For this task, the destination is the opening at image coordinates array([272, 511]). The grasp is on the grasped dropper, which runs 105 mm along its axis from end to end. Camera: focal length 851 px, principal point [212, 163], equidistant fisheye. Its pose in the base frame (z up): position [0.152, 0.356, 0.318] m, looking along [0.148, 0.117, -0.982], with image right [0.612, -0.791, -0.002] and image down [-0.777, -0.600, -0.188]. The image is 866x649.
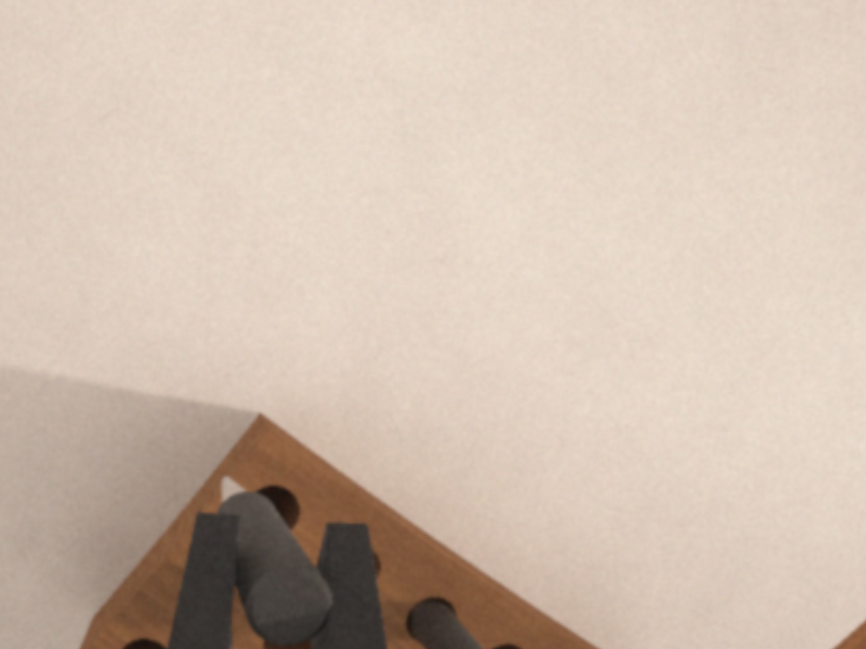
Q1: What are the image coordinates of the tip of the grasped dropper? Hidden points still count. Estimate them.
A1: [226, 480]
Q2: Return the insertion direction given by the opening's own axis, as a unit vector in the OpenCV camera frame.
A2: [0.00, 0.19, 0.98]
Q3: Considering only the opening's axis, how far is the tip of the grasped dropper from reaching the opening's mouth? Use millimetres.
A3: Hard to tell from nearly end-on: probably 13 to 41 mm. A look from the side would settle it.
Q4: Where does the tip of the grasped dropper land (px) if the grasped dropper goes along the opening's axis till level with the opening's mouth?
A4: [224, 462]
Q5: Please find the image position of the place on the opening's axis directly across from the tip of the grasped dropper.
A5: [280, 535]
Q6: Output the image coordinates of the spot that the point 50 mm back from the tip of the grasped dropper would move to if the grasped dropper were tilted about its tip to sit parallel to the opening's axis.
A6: [229, 521]
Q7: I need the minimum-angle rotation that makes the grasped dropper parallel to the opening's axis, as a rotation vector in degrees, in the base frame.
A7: [-4, -2, 0]
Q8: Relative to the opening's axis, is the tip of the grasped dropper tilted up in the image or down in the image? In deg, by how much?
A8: Up, 1°
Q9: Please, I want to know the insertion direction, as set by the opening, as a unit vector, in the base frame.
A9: [0.00, 0.00, -1.00]
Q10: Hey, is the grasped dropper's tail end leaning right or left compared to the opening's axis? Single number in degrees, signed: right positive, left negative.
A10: 5
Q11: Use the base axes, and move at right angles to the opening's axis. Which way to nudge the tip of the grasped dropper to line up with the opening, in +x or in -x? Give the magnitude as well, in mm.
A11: -x, 3.6 mm
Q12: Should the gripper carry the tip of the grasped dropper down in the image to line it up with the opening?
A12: Yes
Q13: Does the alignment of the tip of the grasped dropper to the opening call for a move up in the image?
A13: No
